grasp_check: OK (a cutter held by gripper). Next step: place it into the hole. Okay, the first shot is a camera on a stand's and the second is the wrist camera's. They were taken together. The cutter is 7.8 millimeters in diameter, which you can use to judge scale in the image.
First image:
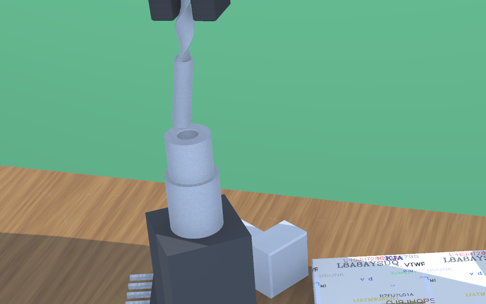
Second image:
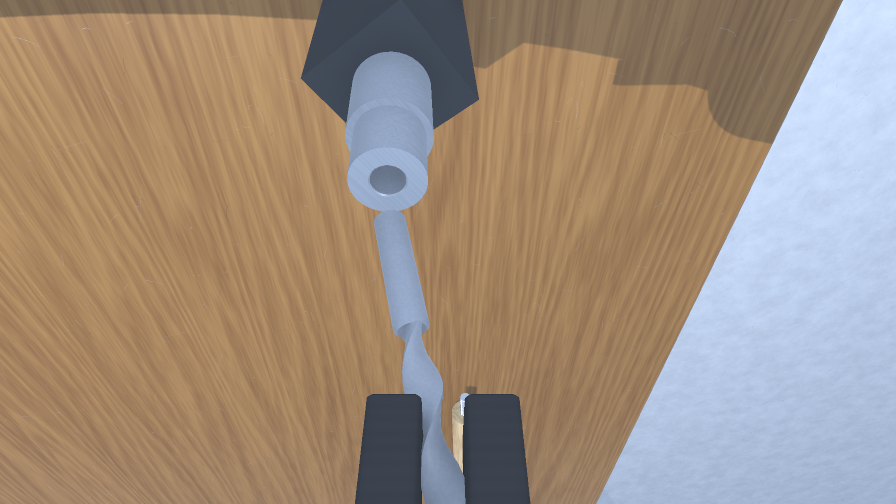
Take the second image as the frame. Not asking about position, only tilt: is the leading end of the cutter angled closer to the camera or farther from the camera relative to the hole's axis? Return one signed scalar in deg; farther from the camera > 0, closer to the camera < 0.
-5
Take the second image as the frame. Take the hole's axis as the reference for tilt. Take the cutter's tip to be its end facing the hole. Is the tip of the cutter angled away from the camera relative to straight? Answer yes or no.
no
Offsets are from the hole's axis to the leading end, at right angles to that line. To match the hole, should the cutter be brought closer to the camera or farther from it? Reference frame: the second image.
Closer
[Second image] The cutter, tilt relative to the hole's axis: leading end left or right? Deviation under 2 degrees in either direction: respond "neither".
Left
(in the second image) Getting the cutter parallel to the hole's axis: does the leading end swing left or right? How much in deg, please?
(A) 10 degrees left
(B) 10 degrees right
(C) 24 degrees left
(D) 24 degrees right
B
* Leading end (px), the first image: [181, 124]
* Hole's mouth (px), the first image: [187, 134]
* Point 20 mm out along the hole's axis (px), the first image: [183, 91]
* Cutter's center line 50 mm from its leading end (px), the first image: [184, 20]
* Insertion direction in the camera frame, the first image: [0.07, 0.87, 0.48]
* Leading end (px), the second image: [389, 218]
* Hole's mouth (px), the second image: [387, 181]
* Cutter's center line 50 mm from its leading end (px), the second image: [427, 406]
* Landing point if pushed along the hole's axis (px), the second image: [389, 199]
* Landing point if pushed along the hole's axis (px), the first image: [183, 140]
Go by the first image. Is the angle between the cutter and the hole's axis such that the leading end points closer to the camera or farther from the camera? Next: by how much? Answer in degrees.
Farther, 9 degrees
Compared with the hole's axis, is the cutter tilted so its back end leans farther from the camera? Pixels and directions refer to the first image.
No
